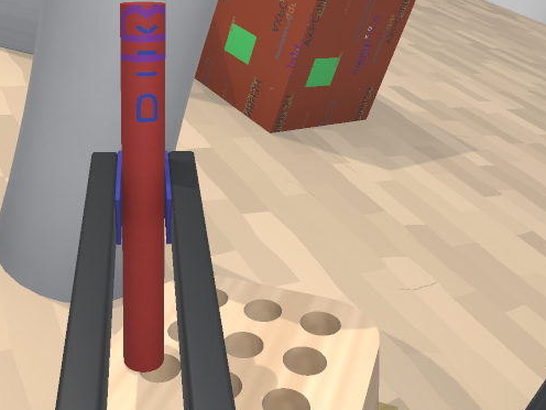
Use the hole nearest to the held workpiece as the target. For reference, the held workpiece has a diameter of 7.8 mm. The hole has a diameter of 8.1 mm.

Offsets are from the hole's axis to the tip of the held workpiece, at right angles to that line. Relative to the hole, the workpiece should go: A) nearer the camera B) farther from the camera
A
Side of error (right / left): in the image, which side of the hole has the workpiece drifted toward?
Left
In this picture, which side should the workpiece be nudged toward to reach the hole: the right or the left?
It should be nudged toward the right.
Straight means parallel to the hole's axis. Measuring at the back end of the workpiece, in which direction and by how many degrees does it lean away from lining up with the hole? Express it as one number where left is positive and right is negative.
-5°
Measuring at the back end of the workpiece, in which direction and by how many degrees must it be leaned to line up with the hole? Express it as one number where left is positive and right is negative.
+5°
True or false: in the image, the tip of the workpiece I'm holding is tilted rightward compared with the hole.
False
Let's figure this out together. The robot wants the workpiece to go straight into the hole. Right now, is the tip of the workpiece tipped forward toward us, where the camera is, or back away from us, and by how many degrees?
Forward toward us, 2 degrees.
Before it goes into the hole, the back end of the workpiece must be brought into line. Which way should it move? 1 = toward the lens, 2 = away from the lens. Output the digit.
1
